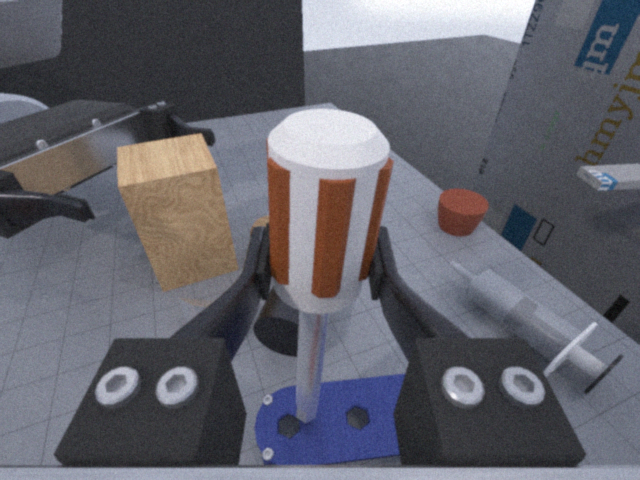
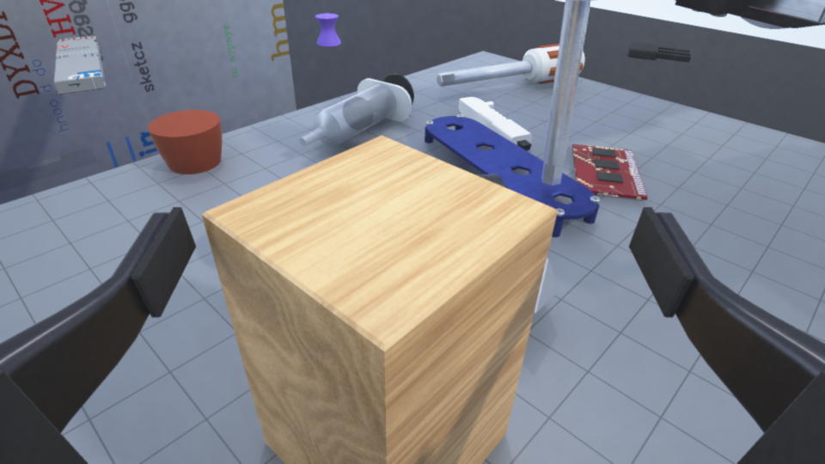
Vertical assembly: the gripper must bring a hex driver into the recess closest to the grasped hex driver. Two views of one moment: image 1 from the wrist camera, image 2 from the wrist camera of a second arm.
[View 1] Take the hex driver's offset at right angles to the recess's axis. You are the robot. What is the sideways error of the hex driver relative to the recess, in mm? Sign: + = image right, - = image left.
+7 mm
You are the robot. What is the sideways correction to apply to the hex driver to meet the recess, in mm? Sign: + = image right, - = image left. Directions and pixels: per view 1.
-7 mm
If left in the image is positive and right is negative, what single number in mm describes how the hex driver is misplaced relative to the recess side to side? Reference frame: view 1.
-7 mm
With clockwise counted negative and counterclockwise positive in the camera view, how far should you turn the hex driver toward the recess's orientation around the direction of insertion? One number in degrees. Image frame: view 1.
+6°
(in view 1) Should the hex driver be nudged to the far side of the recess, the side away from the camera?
No
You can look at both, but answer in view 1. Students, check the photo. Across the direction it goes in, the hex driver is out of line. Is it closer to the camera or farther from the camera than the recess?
Farther
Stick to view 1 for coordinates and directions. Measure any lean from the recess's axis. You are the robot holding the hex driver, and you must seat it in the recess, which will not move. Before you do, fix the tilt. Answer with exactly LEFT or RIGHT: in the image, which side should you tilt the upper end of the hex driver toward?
LEFT
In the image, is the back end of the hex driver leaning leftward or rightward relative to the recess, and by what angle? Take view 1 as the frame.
Rightward, 4°
